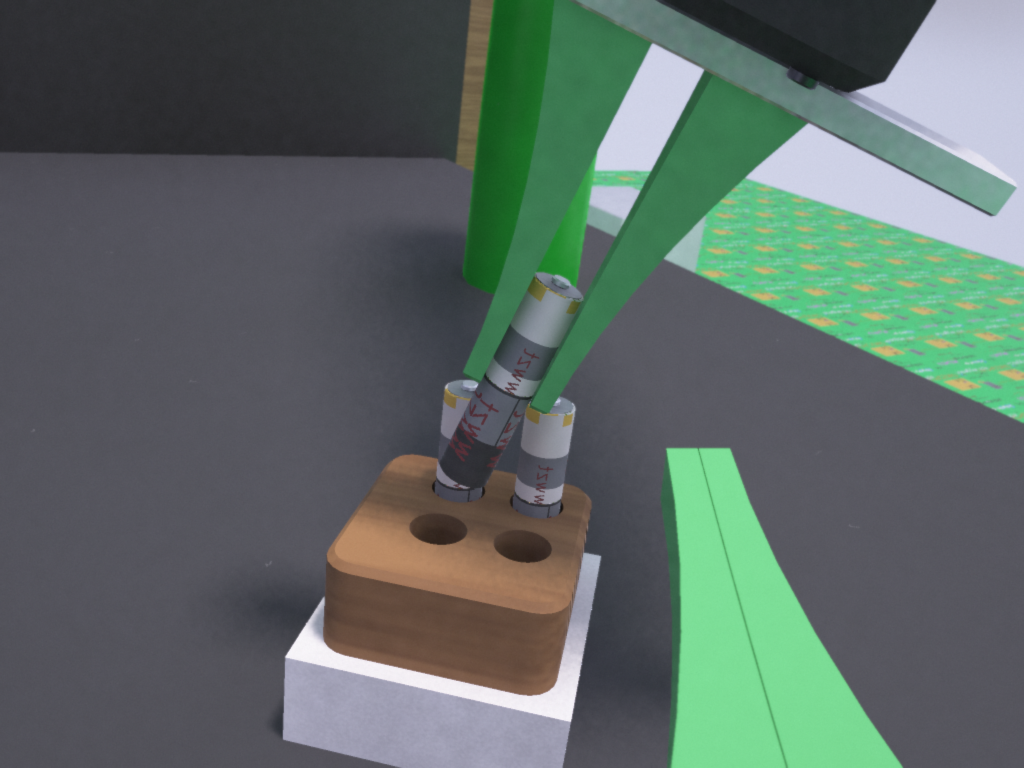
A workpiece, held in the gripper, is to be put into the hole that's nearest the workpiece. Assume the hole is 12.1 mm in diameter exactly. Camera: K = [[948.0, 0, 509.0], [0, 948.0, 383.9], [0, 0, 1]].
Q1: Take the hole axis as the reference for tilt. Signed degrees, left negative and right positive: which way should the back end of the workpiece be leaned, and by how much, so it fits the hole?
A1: -18°
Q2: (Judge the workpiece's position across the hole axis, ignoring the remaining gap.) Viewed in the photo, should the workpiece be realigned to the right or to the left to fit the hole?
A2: Left
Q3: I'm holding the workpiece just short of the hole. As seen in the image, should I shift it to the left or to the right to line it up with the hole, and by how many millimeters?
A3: To the left, 3.7 mm
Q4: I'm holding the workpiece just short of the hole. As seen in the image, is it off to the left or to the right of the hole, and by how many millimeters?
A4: To the right, 3.7 mm
